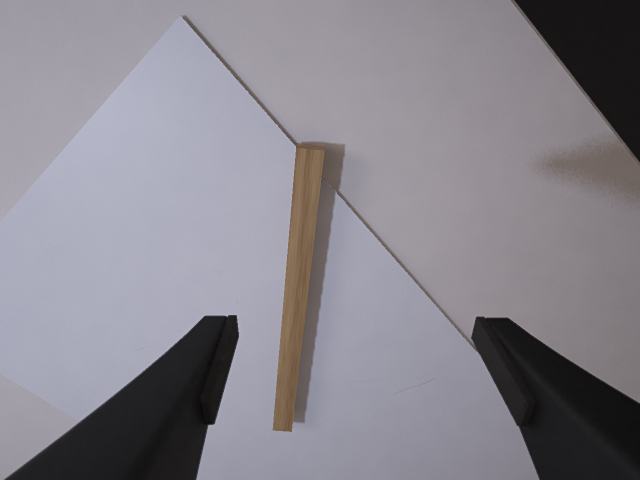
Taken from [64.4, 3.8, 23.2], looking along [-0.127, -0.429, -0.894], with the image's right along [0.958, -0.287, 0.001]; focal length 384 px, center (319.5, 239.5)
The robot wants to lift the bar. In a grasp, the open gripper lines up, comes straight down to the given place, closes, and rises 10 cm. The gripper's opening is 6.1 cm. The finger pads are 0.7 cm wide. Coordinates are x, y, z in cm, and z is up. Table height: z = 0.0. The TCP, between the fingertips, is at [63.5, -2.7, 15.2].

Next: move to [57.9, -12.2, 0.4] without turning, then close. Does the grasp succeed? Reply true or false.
true

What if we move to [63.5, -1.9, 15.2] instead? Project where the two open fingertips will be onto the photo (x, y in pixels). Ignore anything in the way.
[226, 300] and [469, 302]

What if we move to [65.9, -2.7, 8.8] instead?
[323, 208] and [474, 209]

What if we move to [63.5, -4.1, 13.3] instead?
[266, 318] and [456, 320]

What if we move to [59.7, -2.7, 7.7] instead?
[190, 236] and [326, 237]
